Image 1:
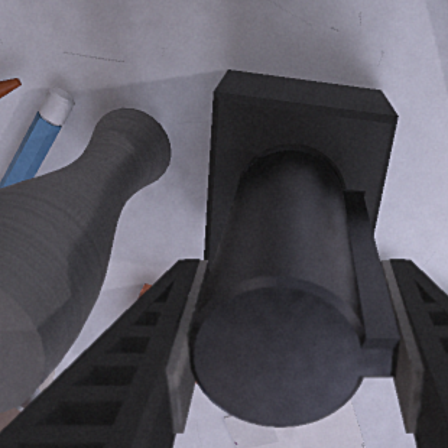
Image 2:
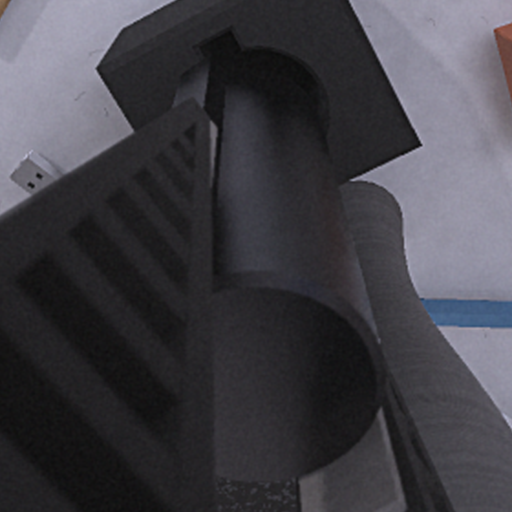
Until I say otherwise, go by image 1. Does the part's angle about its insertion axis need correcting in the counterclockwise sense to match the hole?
No.
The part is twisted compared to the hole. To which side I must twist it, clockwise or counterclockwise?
Clockwise
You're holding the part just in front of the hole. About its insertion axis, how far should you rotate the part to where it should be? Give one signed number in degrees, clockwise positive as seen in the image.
+7°
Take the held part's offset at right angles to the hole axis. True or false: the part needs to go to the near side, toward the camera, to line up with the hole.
False
